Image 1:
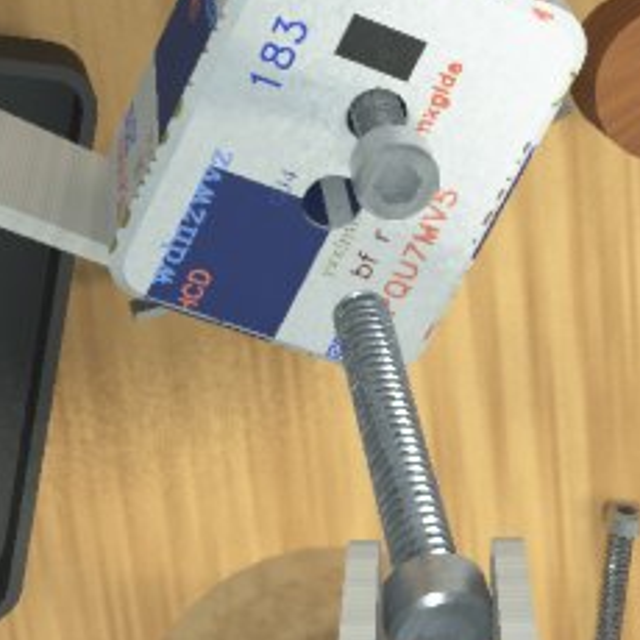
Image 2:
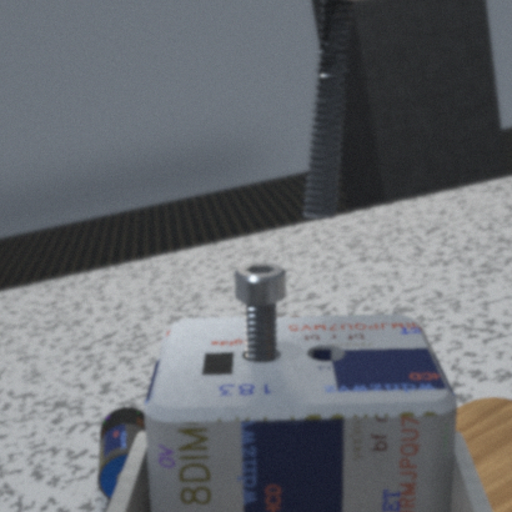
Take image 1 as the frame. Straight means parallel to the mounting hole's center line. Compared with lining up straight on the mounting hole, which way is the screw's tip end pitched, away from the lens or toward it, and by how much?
Toward the lens, 6°
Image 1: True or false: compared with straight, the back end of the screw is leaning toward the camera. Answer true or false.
false
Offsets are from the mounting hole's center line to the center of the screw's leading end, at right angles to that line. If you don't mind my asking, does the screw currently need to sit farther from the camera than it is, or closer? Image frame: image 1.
farther
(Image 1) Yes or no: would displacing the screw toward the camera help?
No
